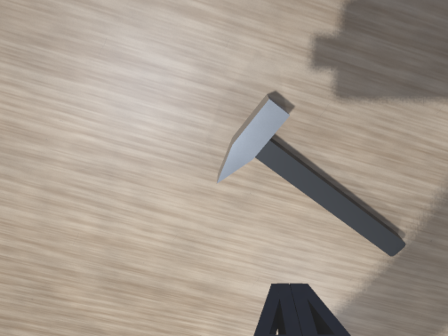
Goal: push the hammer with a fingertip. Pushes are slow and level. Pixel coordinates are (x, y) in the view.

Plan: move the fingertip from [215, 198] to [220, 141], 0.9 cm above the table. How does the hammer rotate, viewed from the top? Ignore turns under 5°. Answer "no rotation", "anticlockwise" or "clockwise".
clockwise
